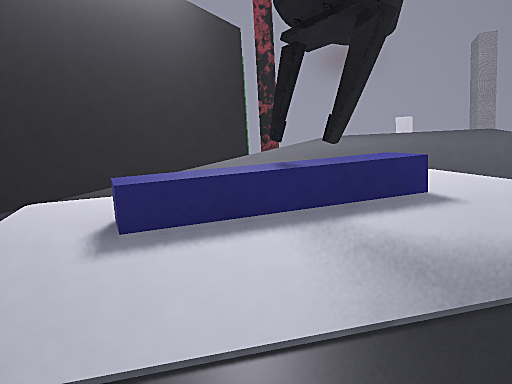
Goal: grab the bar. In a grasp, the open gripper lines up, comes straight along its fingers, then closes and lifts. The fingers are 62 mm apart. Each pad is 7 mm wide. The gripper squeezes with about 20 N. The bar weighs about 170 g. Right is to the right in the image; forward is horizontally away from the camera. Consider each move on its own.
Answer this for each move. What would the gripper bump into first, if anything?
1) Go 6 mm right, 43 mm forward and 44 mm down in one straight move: The bar
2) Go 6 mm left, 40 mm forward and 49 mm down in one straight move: The bar
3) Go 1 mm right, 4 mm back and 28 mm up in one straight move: Nothing
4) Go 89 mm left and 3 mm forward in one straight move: Nothing
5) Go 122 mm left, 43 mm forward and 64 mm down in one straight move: The bar
